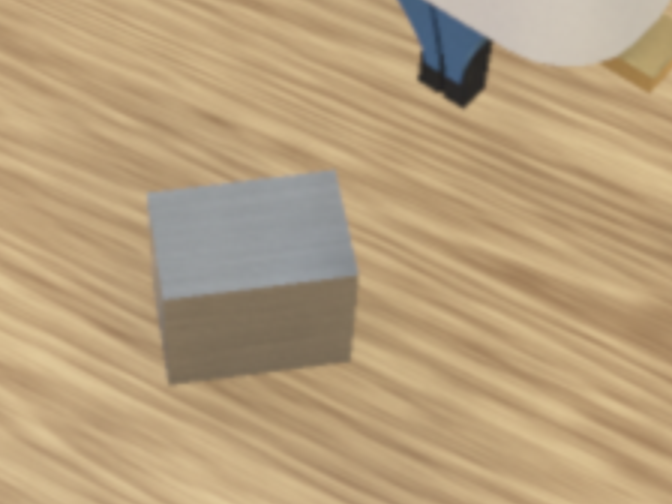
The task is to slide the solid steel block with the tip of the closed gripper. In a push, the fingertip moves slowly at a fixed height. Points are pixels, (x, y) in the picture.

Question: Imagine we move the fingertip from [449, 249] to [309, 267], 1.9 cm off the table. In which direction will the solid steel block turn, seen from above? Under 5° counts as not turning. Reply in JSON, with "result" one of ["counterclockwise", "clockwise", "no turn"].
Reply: {"result": "no turn"}

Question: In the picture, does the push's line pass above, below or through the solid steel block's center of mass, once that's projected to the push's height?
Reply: Through it

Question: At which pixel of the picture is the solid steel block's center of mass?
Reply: [250, 279]

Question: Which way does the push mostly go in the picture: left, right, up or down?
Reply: left
